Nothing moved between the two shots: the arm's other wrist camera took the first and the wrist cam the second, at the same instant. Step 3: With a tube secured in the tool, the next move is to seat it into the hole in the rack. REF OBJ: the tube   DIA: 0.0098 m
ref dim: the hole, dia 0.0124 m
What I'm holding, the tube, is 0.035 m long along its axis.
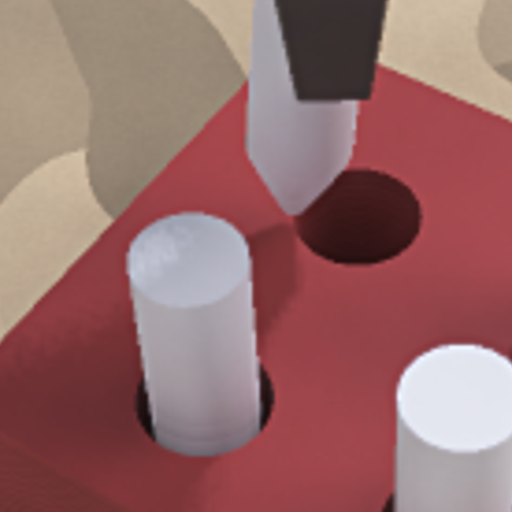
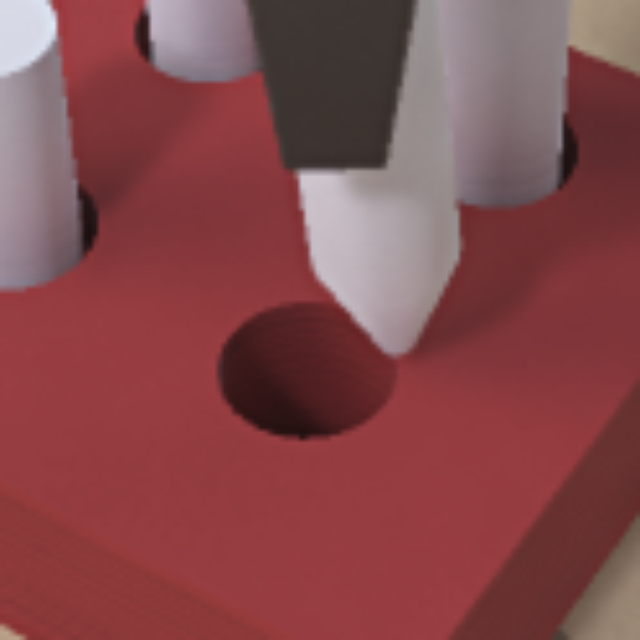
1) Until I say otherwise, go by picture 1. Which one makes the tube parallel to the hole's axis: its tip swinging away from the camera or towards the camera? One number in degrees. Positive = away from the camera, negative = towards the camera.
-3
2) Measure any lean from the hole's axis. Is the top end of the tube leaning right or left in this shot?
Right.
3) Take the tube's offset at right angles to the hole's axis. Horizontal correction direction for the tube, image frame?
right
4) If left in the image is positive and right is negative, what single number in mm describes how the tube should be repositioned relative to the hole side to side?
-6.1 mm
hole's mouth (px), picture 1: [357, 216]
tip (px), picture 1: [293, 205]
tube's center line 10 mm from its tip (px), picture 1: [299, 135]
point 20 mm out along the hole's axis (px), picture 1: [356, 65]
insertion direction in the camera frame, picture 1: [0.02, 0.69, 0.72]
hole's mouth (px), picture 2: [307, 368]
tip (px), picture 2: [397, 341]
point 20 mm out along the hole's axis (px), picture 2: [300, 161]
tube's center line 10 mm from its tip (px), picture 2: [384, 236]
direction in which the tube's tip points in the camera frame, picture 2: [0.11, 0.72, 0.68]
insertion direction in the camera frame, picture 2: [0.02, 0.69, 0.72]
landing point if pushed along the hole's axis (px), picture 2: [397, 362]
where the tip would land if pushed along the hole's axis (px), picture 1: [294, 220]
